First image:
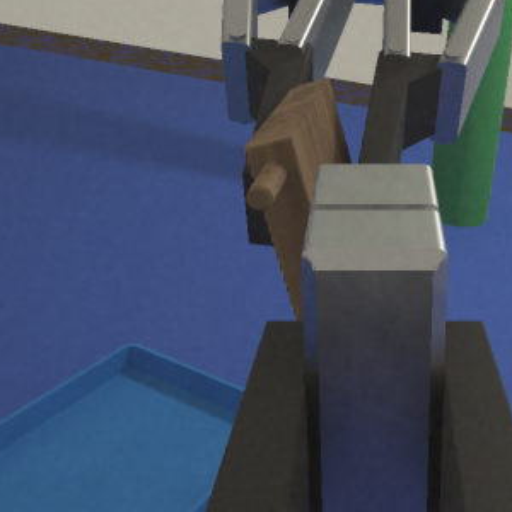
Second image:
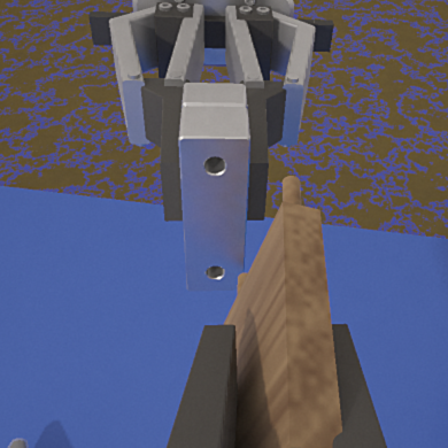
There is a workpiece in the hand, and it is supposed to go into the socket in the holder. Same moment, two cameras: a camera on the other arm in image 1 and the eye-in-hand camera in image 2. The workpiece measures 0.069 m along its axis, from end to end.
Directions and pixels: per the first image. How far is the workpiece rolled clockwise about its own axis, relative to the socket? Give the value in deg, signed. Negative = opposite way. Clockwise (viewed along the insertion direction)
+14

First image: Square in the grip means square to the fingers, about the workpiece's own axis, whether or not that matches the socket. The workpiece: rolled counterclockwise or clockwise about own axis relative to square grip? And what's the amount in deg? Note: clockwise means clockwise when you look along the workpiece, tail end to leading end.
clockwise, 19 deg

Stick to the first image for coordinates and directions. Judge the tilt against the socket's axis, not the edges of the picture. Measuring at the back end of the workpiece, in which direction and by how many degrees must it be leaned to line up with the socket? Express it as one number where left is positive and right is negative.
+5°

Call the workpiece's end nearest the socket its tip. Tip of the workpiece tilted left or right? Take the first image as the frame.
Left

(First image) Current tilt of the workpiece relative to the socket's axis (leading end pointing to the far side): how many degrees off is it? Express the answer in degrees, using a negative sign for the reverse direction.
-3

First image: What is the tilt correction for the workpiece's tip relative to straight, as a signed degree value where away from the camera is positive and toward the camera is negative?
+3°
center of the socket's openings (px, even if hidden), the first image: [374, 327]
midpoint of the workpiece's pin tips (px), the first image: [292, 308]
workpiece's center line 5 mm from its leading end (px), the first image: [297, 295]
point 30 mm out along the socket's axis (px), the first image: [374, 245]
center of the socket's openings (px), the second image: [215, 223]
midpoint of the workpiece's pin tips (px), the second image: [266, 232]
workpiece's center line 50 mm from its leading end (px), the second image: [265, 402]
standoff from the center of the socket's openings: 4.7 mm
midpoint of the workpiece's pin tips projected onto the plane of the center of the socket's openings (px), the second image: [265, 221]
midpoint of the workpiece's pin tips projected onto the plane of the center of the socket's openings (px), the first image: [289, 323]
